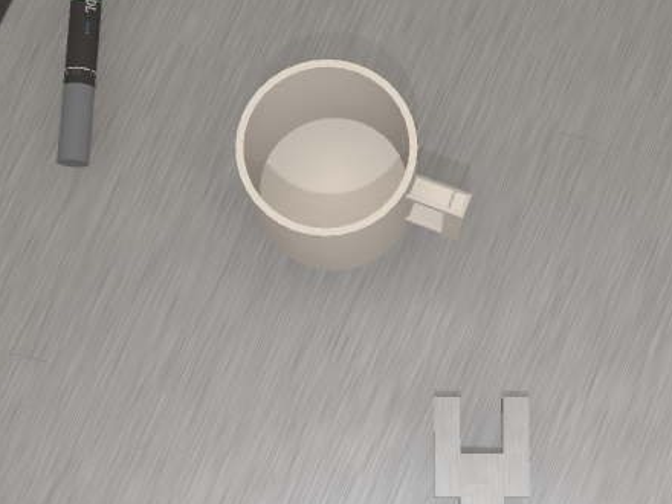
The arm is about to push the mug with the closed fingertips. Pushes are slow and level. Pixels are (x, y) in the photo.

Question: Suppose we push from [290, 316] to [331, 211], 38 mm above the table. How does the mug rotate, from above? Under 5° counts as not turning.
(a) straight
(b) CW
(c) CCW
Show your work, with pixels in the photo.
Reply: In the photo, it goes mostly up.
The center of mass is at [342, 178].
The push's line passes through the center of mass.
Pushing up, through the center of mass, slides it with almost no turn.
Answer: a
